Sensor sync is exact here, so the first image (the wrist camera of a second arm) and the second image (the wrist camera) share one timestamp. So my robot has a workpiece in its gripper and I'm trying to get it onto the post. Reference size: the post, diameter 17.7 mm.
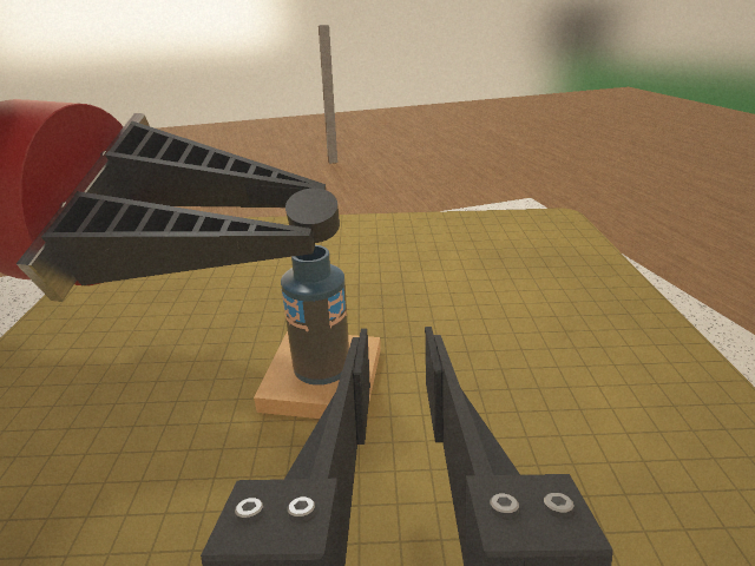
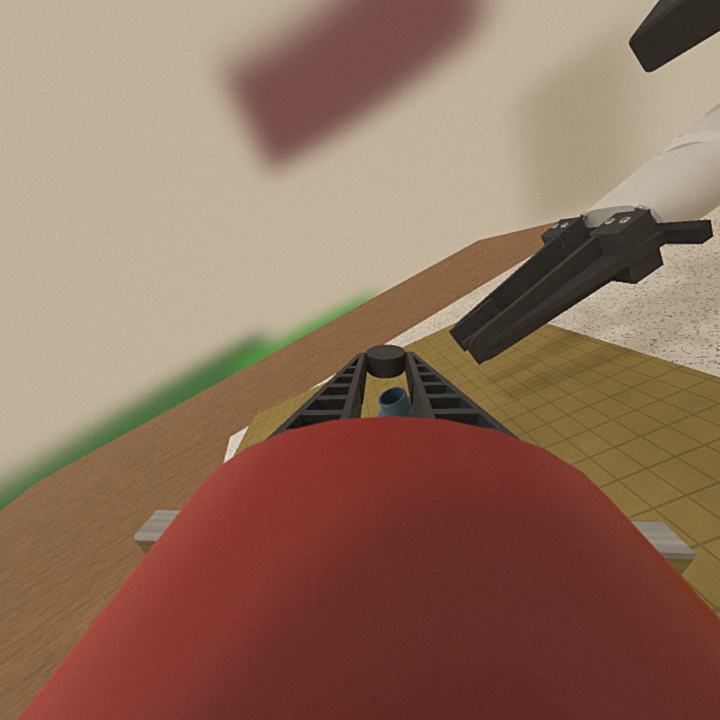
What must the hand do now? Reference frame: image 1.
Tilt the workpiece's upper end 3° right and 21° farther from the camera, pivoting on its leading end. Shift the workpiece 3.3 mm left and 4.0 mm farther from the camera. Then slide it straight on.
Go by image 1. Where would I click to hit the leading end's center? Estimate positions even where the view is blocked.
[314, 225]
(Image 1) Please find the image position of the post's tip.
[310, 253]
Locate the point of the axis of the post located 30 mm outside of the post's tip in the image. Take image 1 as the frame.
[303, 191]
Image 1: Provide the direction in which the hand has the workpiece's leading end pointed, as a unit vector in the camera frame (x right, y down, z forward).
[0.02, 0.61, 0.79]
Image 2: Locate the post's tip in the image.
[391, 396]
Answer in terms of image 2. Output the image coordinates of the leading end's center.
[385, 369]
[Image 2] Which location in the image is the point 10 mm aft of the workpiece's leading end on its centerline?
[385, 354]
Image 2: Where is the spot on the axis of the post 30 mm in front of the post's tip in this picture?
[371, 354]
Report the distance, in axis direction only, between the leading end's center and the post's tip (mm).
15.6 mm
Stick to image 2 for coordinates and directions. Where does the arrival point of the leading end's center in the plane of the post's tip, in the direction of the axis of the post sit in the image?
[395, 390]
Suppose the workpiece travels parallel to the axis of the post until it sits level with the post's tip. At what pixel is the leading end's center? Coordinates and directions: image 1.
[317, 256]
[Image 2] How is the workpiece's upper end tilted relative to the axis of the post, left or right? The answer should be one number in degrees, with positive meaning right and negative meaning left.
21
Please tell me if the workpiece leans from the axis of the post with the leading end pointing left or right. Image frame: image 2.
left
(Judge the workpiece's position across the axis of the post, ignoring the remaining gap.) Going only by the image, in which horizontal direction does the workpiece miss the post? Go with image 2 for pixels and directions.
Rightward
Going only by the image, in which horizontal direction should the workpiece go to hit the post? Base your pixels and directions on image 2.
Leftward
